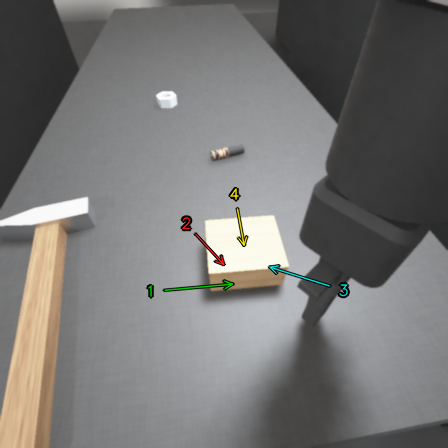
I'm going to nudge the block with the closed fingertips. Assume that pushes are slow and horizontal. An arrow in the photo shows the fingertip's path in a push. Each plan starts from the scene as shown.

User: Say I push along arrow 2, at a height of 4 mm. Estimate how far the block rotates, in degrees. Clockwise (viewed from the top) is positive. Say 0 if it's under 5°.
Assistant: -18

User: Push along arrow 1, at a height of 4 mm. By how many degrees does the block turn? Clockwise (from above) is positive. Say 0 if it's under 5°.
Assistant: -26
